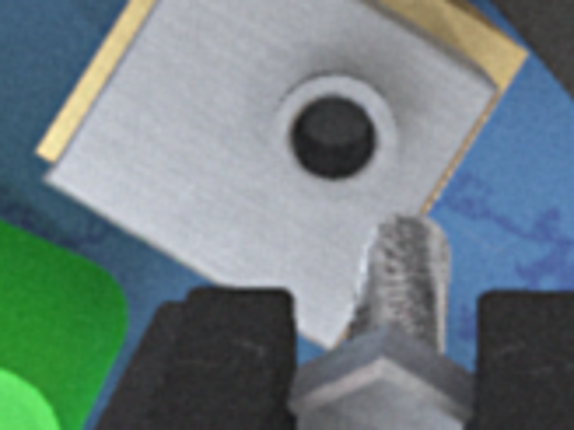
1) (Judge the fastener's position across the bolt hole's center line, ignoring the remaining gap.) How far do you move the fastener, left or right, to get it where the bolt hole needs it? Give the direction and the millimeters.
7.1 mm left

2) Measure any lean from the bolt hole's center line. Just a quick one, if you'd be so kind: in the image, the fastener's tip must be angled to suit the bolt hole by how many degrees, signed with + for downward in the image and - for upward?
+5°

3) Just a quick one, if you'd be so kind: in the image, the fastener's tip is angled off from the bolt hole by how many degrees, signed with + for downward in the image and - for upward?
-5°

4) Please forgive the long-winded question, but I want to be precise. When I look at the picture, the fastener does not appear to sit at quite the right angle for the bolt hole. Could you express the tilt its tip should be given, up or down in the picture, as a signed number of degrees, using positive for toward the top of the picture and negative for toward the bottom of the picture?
-5°

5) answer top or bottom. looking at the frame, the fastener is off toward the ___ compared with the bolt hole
bottom

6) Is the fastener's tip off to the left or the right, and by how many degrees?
The right, 4°
